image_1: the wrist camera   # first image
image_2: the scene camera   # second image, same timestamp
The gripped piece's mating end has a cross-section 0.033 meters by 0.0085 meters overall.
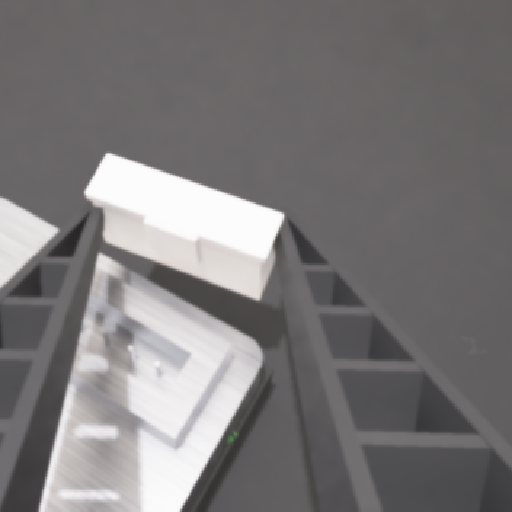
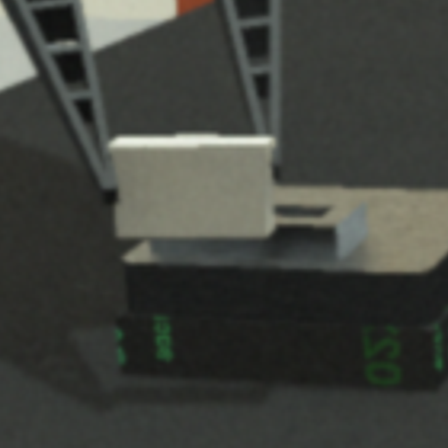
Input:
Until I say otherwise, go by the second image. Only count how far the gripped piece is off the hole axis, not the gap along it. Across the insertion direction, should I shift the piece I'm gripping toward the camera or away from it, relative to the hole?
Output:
I should shift it away from the camera.

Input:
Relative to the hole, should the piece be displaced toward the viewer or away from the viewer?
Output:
Away from the viewer
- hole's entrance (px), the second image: (256, 210)
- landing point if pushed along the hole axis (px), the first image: (188, 253)
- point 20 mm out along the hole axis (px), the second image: (249, 122)

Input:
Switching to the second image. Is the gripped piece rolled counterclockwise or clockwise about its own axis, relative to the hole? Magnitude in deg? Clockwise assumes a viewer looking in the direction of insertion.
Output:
8° counterclockwise
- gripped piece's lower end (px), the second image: (195, 234)
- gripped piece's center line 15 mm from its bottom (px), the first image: (184, 217)

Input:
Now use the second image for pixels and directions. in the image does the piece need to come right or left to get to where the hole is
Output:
right

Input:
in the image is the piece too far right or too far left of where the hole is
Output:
too far left

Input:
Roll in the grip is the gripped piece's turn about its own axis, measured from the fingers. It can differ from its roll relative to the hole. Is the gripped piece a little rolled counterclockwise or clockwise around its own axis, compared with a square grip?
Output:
clockwise
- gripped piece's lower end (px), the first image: (188, 252)
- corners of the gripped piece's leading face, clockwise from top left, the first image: (124, 208), (274, 262), (259, 300), (106, 242)
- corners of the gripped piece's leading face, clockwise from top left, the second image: (116, 238), (127, 229), (275, 230), (266, 238)
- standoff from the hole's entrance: 1 mm

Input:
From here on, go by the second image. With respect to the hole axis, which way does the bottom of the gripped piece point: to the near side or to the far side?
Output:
near side
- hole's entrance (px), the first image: (103, 328)

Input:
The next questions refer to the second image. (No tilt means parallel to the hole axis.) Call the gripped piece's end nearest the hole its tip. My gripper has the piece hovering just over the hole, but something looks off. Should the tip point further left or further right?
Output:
Further right.
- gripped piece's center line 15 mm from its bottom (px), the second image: (192, 165)
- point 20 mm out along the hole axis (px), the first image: (90, 281)
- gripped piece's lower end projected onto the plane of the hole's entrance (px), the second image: (196, 236)

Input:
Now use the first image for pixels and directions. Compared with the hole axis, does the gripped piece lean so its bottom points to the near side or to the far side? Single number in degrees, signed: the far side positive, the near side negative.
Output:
3

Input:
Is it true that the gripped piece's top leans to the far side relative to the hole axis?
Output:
no
